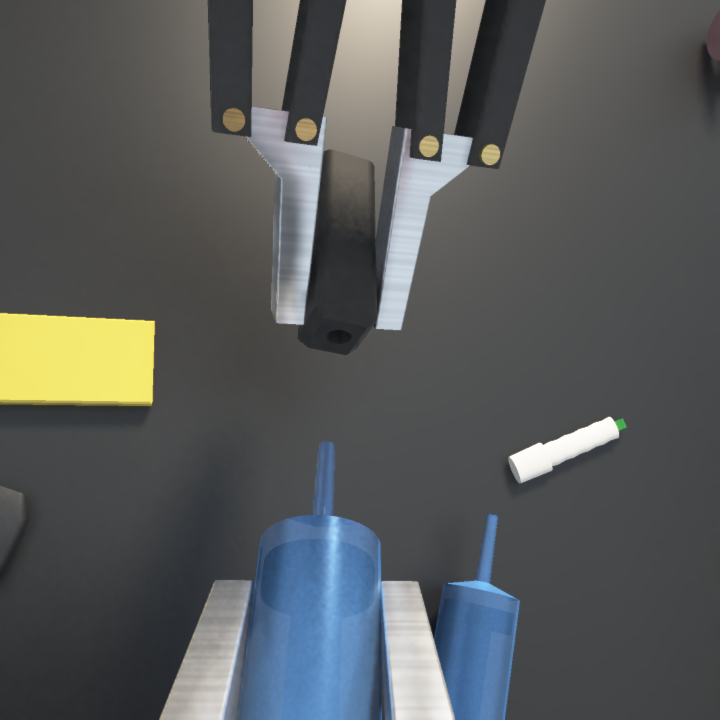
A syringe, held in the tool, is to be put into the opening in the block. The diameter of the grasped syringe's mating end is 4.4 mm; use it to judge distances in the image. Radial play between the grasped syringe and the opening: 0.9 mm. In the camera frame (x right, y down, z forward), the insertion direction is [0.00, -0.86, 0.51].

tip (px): [326, 446]
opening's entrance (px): [338, 337]
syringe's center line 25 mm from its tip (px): [320, 552]
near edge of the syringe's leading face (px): [326, 441]
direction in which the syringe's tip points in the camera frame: [0.01, -0.73, 0.69]
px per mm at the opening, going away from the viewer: 2.2
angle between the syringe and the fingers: 29 deg
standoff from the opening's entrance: 29 mm
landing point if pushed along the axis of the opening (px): [329, 335]

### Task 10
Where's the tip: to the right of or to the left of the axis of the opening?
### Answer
left

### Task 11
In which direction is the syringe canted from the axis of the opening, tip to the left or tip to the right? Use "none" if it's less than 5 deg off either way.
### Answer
none

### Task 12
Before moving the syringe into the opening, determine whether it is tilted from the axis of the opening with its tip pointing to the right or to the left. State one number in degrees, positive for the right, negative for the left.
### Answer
1

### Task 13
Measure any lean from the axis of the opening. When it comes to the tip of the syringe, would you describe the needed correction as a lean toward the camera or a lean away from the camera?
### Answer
Toward

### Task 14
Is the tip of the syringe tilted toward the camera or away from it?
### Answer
away
